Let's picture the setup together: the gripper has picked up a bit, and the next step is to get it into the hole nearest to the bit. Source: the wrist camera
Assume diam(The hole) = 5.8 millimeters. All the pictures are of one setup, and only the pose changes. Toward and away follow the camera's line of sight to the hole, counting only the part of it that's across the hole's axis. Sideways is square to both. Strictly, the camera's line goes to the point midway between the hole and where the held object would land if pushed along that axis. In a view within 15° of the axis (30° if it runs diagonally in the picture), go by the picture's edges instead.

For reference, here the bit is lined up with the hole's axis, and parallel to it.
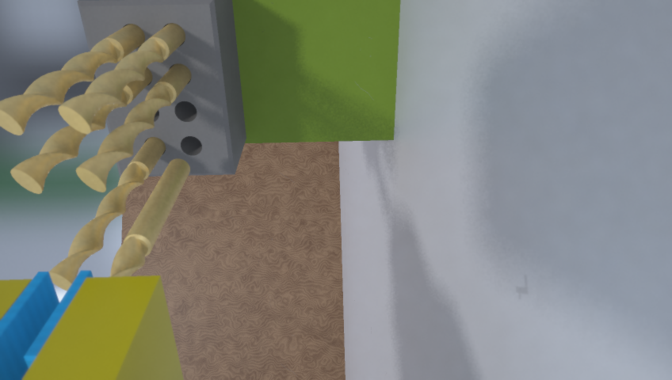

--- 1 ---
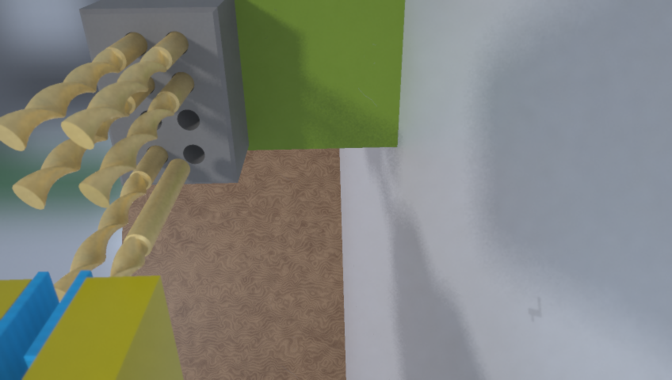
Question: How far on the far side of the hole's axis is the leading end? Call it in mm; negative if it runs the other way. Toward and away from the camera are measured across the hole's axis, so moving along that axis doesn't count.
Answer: -0.7
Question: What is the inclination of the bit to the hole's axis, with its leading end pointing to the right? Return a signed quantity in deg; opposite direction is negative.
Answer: 0
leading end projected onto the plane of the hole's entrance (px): (189, 149)

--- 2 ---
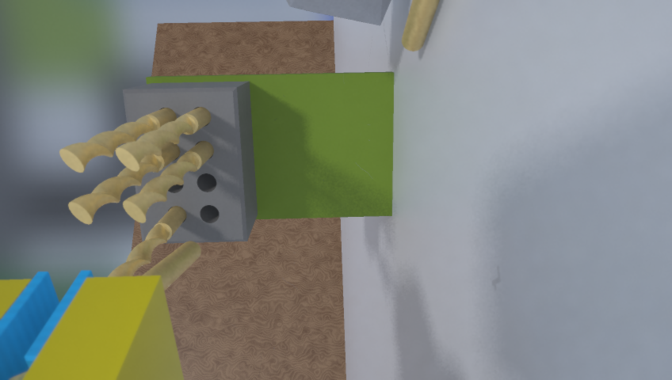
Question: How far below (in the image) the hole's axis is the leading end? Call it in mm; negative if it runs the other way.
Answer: 2.5
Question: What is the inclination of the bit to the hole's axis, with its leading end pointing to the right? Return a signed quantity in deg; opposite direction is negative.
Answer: 1
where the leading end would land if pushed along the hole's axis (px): (209, 221)

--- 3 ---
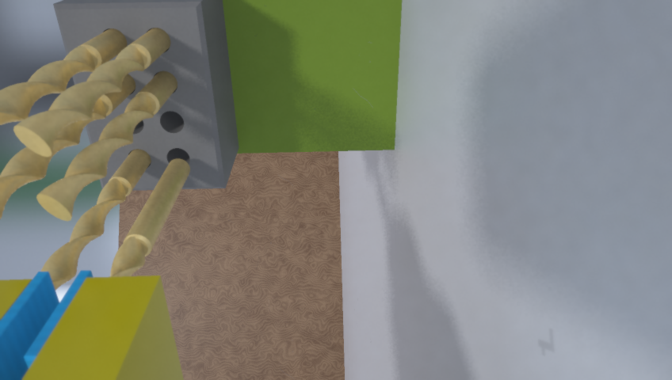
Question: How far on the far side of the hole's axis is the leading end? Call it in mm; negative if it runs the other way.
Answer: 0.1
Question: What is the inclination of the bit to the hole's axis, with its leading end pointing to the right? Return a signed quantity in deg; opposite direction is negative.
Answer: 0
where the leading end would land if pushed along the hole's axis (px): (183, 161)

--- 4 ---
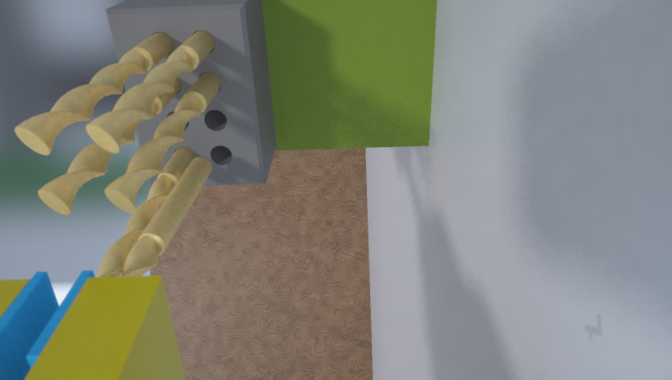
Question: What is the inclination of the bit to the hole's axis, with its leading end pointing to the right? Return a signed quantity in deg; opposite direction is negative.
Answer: 2
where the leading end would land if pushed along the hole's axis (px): (209, 151)

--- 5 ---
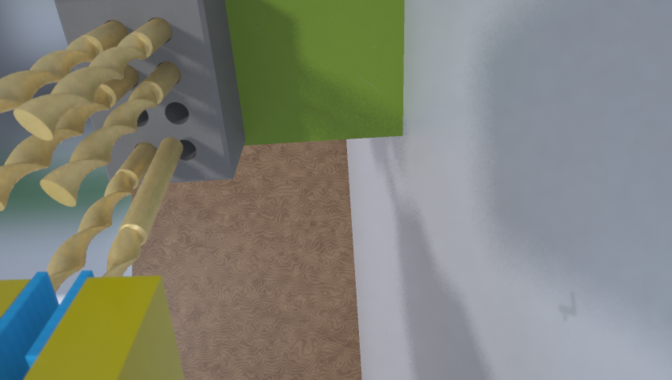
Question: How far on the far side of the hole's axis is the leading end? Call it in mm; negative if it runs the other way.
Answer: -1.4
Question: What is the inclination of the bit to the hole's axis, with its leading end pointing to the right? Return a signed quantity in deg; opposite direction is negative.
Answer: -4
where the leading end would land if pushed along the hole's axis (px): (176, 139)

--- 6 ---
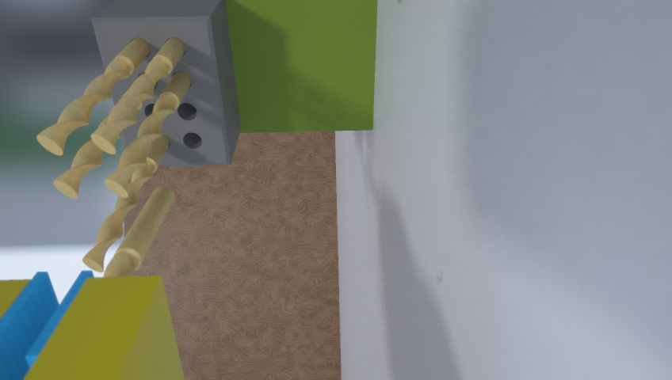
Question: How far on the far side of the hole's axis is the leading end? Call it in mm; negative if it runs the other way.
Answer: -1.9
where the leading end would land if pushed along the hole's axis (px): (191, 134)
